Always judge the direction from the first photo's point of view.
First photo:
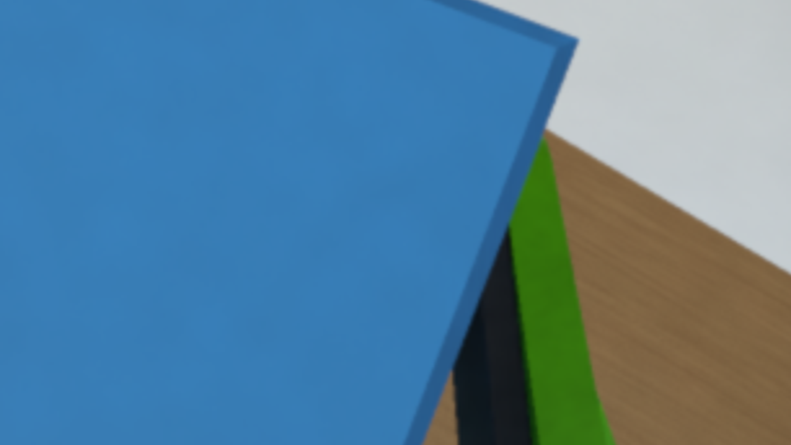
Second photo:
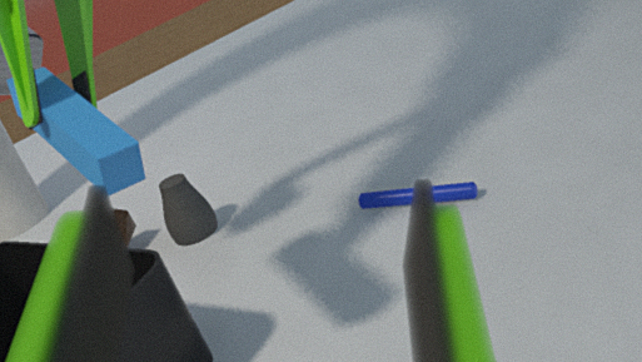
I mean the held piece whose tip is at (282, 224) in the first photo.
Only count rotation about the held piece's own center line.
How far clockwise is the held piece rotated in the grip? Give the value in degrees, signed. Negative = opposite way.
+22

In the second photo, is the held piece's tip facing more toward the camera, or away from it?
Toward
